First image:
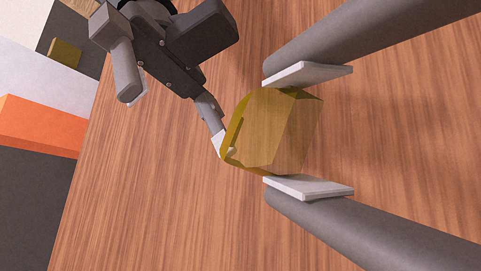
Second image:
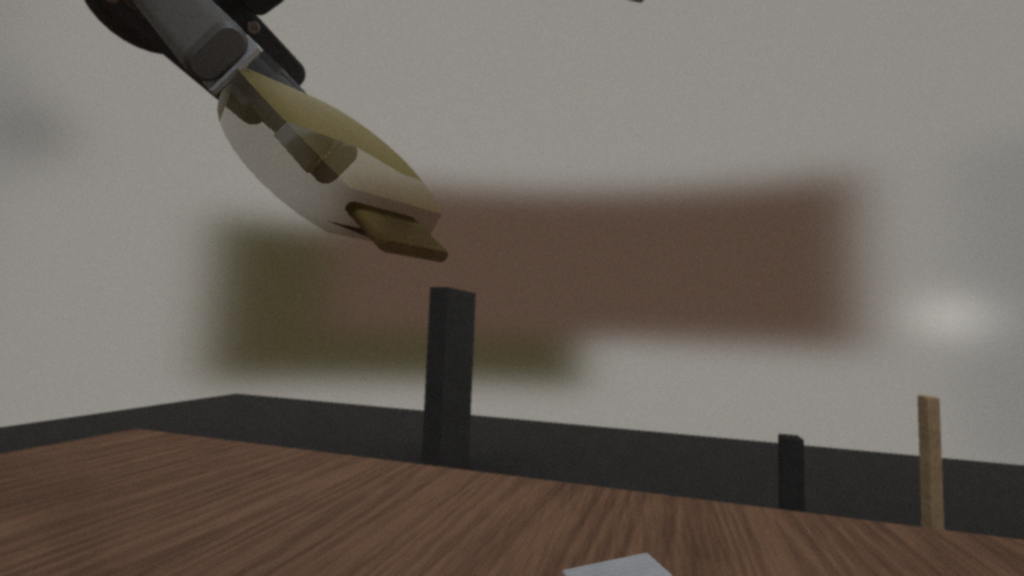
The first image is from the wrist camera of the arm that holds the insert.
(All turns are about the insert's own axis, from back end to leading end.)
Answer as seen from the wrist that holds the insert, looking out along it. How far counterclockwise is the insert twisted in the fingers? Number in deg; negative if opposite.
-22

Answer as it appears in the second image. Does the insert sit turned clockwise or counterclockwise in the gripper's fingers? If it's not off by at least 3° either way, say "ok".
Counterclockwise
